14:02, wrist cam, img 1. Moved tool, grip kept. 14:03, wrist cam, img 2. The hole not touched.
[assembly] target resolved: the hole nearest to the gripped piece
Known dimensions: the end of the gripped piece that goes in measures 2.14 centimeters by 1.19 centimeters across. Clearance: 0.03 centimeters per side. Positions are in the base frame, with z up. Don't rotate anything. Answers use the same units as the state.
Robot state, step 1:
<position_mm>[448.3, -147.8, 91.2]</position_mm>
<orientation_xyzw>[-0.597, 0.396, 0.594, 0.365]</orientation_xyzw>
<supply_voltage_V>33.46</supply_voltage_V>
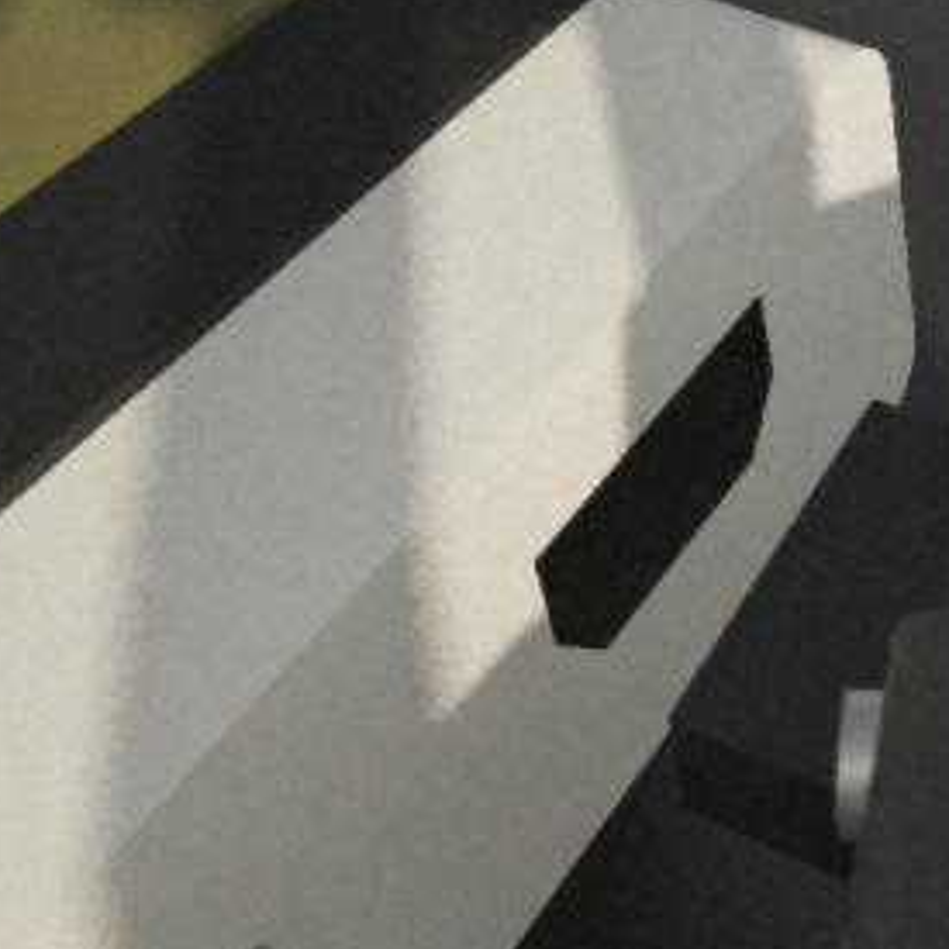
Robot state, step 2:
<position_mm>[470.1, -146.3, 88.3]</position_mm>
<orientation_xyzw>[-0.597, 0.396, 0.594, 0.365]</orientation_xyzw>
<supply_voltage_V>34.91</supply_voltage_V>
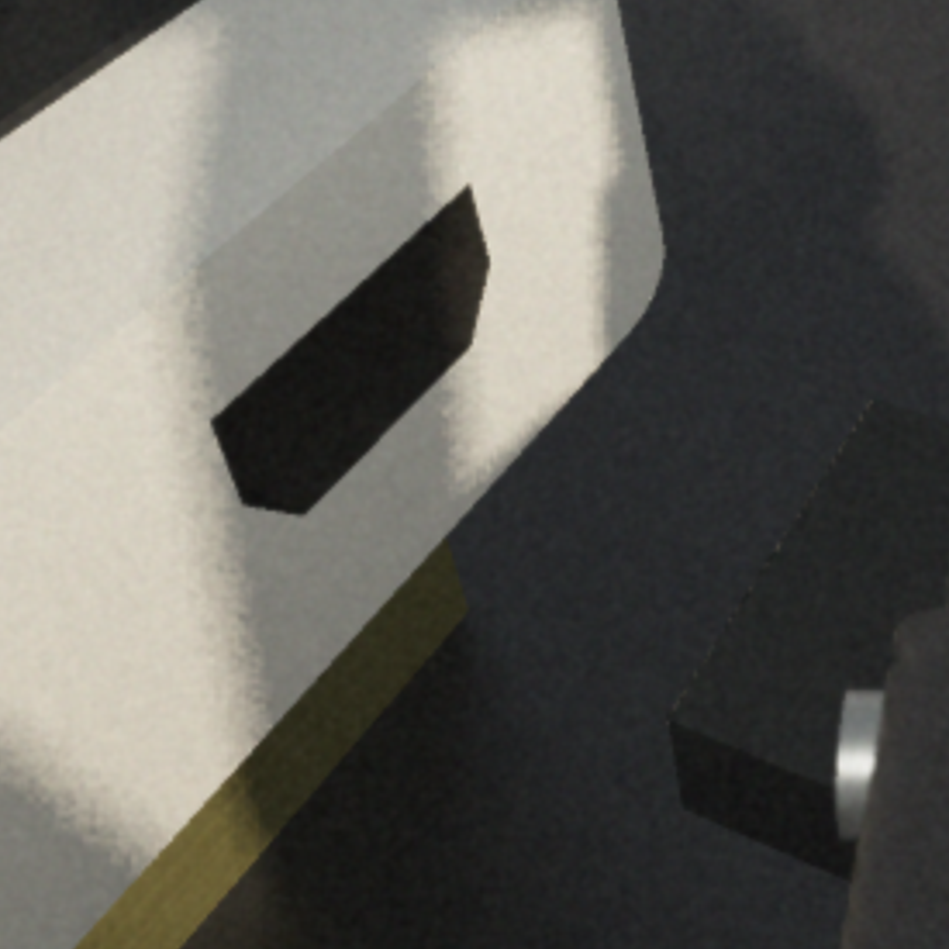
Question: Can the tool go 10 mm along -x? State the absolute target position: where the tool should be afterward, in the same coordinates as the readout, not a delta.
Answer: [460.1, -146.3, 88.3]

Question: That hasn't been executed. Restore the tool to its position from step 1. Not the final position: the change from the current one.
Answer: [-21.8, -1.5, 2.9]
